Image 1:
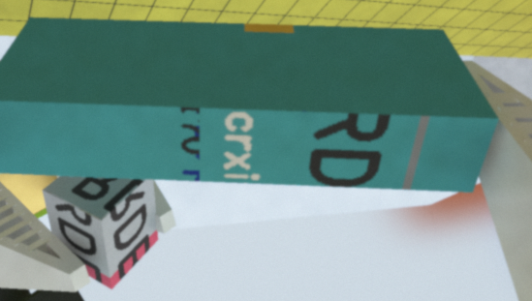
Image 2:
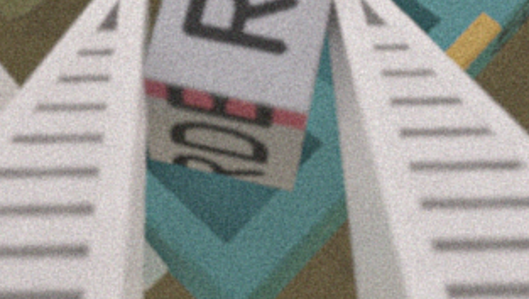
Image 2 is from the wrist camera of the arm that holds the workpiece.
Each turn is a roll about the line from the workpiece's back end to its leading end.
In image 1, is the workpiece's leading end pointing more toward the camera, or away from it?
Toward

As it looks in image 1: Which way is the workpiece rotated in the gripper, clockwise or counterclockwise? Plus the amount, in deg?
Counterclockwise, 14.8 degrees

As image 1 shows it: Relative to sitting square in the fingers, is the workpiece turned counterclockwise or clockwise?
Counterclockwise
